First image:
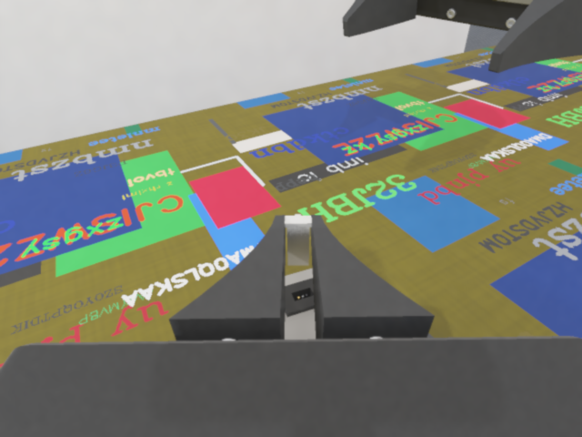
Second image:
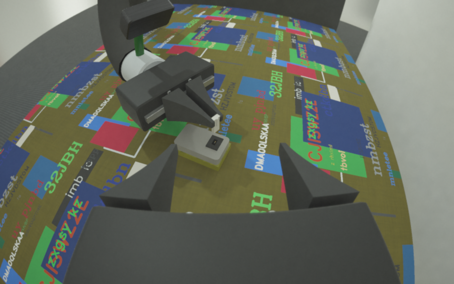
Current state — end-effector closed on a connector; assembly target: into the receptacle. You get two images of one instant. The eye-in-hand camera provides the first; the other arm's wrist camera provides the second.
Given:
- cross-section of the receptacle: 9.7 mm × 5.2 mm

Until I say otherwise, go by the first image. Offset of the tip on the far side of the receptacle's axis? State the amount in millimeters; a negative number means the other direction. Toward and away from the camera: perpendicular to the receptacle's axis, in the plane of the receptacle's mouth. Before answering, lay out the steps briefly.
The first image: tip at (298, 262), receptacle at (302, 294)
The second image: tip at (215, 130), receptacle at (214, 142)
Let g be the gap along the axis, d the offset away from the first image's camera, and s the offset to the right in the first image
s ≈ -1.4 mm
In the first image it looks 13.6 mm out along the axis: 0.65 g + 0.76 d = 13.6
In the second image it looks 14.4 mm out along the axis: 0.63 g - 0.53 d - 0.57 s = 14.4
Solving: g = 21.3 mm, d = -0.3 mm
=> -0.3
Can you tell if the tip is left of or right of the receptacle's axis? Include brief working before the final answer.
Tip at (298, 262), receptacle at (302, 294)
Gap along the axis ≈ 21.4 mm
Pushed straight in, it lands at (299, 294)
Its miss has a component of 2.9 px left
Scale that way ≈ 2.12 px/mm
Offset = 2.9 / 2.12 = 1.4 mm
=> Left
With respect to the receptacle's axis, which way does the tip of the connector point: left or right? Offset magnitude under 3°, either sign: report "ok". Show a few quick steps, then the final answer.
Tip at (298, 262)
20 mm back along its center line: (298, 226)
If it were straight, that would be at (296, 226)
The difference has a component of 1.6 px right
At about 2.49 px/mm, that's 1.6 / 2.49 = 0.6 mm
Its rear end leans asin(0.6 / 20) = 2° that way, so its tip points left
=> ok
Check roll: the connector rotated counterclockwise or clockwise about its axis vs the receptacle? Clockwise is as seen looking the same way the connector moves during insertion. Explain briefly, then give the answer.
Across its tip, its midline runs from (287, 262) to (308, 262)
Matched to the receptacle, that would run from (288, 264) to (307, 259)
So it's rolled about 19° clockwise
=> Clockwise
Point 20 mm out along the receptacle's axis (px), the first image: (301, 263)
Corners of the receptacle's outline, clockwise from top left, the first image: (291, 293), (310, 287), (314, 295), (294, 301)
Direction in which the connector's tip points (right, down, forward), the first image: [0.01, 0.81, 0.59]
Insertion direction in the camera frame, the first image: [0.04, 0.80, 0.60]
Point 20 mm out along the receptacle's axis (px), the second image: (214, 131)
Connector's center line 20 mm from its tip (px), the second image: (215, 119)
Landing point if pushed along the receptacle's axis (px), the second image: (215, 141)
